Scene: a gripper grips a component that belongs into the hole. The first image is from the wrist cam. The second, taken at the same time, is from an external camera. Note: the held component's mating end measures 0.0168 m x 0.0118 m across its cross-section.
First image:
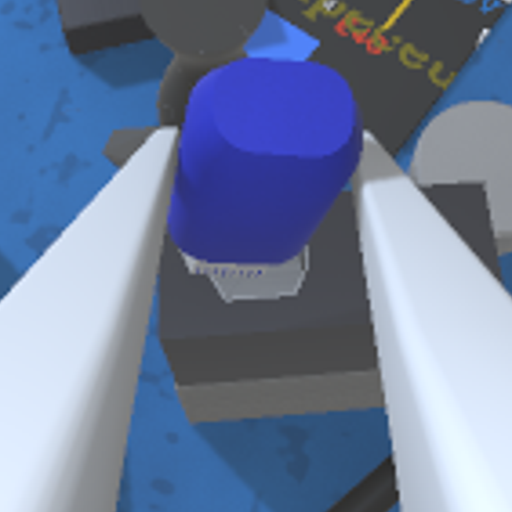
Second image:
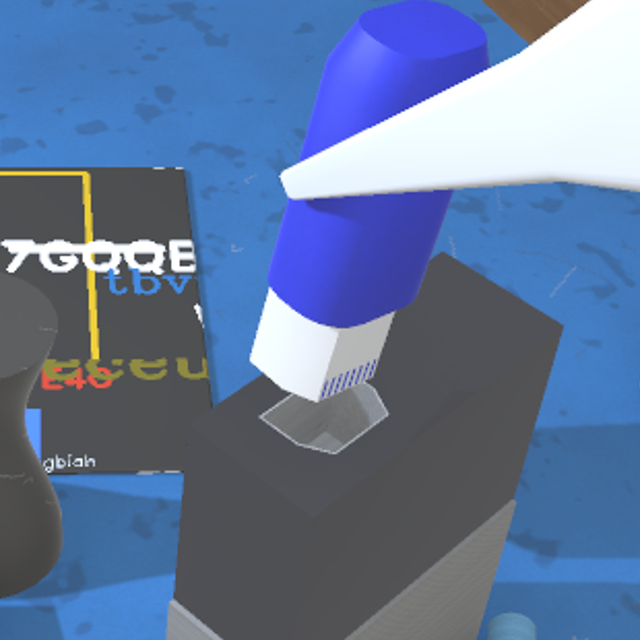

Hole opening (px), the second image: (330, 411)
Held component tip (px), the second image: (316, 367)
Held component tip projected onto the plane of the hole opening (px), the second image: (307, 426)
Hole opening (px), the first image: (257, 262)
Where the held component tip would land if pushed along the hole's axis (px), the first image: (229, 264)

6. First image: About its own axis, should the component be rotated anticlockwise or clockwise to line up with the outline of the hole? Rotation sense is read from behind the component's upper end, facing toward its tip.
Anticlockwise
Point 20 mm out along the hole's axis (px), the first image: (257, 225)
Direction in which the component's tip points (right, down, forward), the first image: [-0.17, 0.42, 0.89]
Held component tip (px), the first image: (227, 241)

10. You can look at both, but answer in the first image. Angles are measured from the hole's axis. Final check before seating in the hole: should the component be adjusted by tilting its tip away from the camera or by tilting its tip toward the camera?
It should be adjusted by tilting its tip 2° toward the camera.

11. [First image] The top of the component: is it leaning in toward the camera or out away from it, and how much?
In toward the camera, 2 degrees
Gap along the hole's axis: 12 mm
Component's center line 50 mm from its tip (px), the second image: (410, 68)

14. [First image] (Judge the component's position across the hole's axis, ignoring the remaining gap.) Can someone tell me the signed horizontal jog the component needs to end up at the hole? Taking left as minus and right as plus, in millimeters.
+5 mm

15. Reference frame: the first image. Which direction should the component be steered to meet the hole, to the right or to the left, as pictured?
It should be steered to the right.

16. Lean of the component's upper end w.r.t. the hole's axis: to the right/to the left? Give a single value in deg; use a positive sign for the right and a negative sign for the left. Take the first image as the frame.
+9

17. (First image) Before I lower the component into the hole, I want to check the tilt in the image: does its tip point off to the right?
No
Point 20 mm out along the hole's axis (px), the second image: (346, 314)
